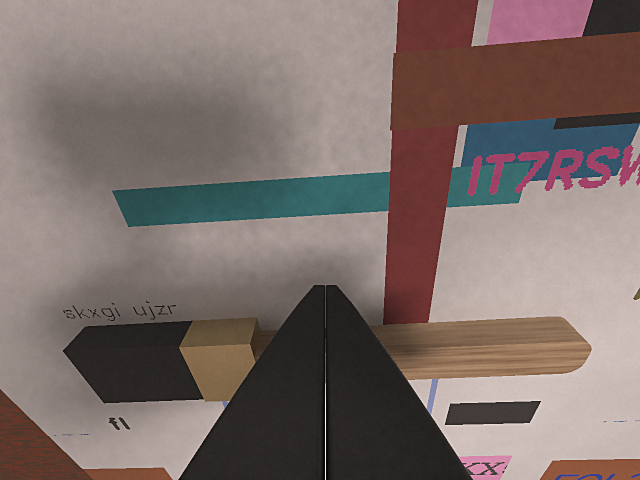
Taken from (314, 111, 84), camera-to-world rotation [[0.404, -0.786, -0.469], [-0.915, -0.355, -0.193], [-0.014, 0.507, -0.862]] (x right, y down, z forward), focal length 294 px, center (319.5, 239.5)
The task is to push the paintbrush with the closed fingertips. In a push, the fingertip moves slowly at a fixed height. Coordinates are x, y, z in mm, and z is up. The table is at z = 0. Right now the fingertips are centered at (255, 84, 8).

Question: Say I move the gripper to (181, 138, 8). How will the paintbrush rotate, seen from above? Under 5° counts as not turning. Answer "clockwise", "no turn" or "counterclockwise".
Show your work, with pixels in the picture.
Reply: The push goes from (325, 293) to (134, 376).
In the picture, it goes mostly left.
The center of mass is at (289, 357). Projected to the push's height, it's at (288, 361).
The push's line passes above the center of mass.
Pushing left, above the center of mass, turns it counterclockwise.
Answer: counterclockwise
